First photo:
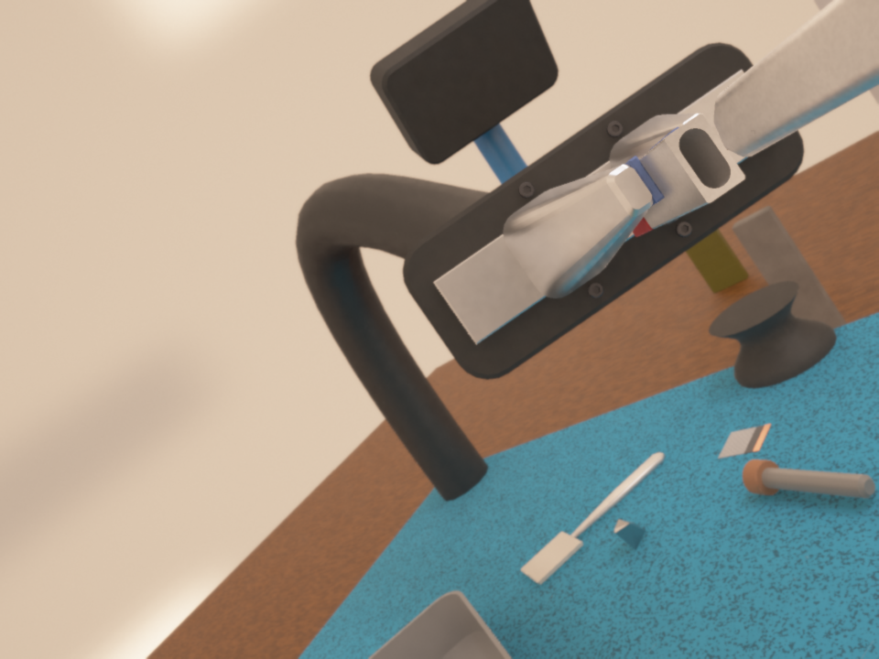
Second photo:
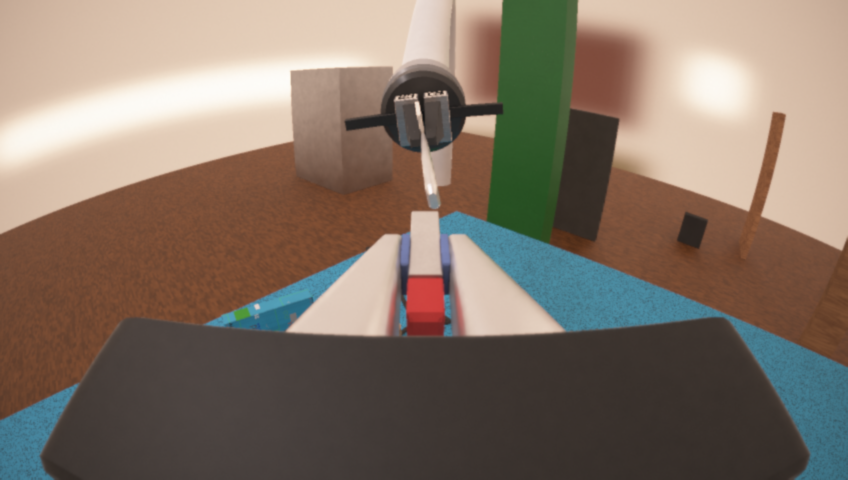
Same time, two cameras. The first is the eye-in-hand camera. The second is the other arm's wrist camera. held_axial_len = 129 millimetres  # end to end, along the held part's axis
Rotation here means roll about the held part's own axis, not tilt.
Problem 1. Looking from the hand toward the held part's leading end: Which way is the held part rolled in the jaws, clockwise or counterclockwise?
Clockwise
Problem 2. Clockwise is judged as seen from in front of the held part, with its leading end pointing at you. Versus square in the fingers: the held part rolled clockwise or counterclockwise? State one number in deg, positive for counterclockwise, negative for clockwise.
5
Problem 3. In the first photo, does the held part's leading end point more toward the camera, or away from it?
Away
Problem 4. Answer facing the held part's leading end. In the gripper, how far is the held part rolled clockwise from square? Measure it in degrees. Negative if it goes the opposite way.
-5
